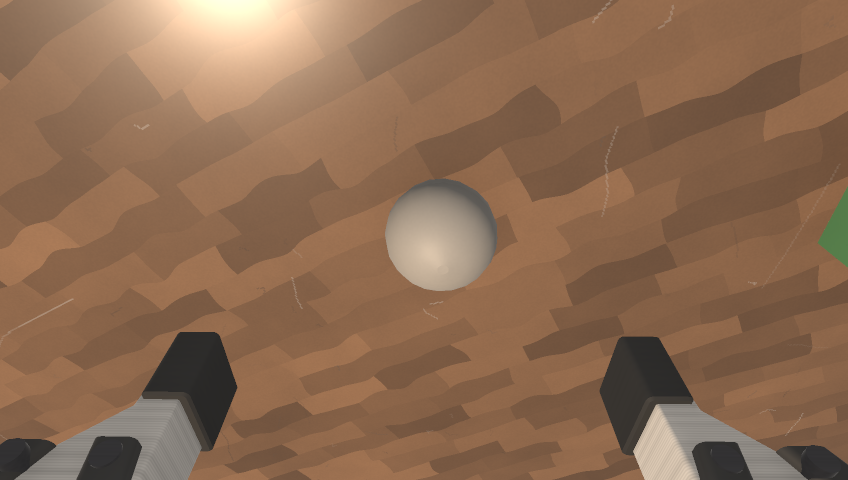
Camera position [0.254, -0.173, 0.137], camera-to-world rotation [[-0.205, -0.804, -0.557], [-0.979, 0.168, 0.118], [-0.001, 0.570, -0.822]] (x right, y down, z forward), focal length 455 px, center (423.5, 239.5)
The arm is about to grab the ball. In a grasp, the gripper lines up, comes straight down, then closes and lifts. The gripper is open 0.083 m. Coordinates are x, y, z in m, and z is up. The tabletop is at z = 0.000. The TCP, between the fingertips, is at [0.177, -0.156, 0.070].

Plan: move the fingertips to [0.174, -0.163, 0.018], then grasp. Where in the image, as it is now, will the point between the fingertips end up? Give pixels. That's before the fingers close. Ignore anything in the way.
[442, 236]

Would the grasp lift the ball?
Yes.
